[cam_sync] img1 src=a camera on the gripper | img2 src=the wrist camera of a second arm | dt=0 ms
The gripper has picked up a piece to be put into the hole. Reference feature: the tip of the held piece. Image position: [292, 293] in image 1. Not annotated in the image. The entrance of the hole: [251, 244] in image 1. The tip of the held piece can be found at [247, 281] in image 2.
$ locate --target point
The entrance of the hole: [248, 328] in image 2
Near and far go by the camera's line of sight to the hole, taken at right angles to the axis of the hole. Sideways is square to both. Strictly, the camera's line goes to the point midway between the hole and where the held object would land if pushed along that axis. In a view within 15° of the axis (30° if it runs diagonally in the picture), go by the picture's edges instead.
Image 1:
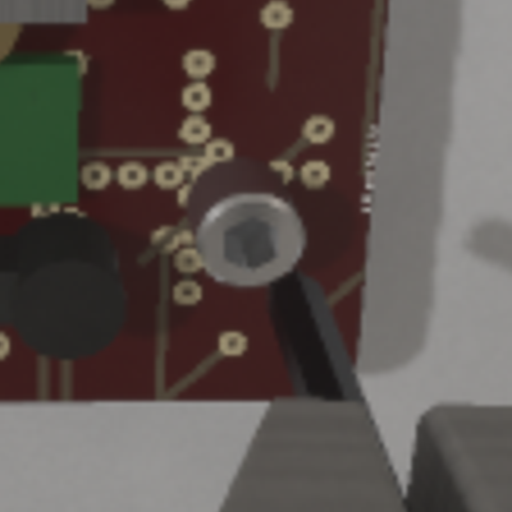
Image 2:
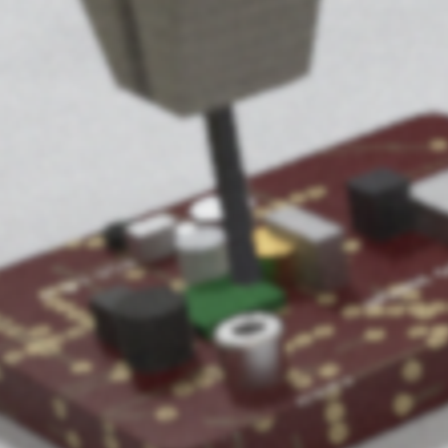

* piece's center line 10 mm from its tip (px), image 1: [328, 390]
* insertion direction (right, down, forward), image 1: [0.01, -0.35, 0.94]
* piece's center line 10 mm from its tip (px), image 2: [231, 190]
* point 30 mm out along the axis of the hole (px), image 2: [200, 51]
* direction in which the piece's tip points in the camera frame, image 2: [0.04, 0.90, 0.43]
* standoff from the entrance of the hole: 0.57 cm
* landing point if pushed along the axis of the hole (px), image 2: [256, 333]
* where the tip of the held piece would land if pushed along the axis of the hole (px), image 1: [274, 244]
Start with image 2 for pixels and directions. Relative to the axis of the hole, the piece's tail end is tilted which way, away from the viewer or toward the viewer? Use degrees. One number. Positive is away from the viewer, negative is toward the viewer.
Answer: 0
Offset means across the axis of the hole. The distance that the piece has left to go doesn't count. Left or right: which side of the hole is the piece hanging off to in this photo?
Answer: right
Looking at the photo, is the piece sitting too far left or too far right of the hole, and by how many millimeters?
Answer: Too far right, 0.7 mm
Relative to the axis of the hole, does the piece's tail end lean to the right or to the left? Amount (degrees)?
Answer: 0°
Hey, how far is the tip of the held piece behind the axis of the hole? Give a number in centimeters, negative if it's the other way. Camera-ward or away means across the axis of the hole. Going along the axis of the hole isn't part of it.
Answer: -0.13
